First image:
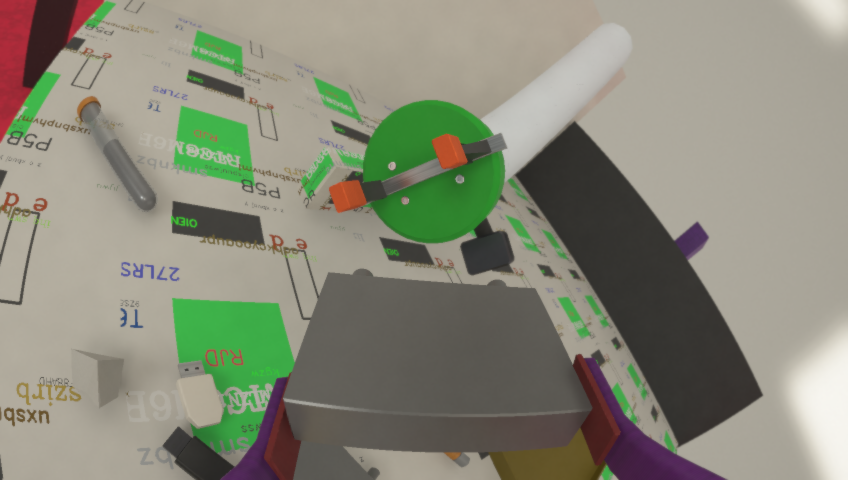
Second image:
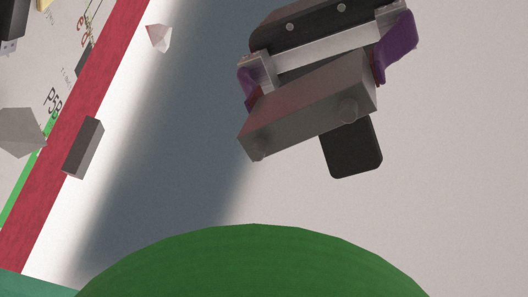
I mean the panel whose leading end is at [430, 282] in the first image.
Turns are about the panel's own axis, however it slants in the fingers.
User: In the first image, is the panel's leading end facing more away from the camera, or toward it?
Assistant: Away
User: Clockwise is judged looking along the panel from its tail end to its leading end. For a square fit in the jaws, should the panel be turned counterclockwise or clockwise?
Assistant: Counterclockwise
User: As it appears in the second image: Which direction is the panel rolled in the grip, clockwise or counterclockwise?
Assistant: Counterclockwise
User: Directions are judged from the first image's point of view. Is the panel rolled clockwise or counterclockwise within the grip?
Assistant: Clockwise
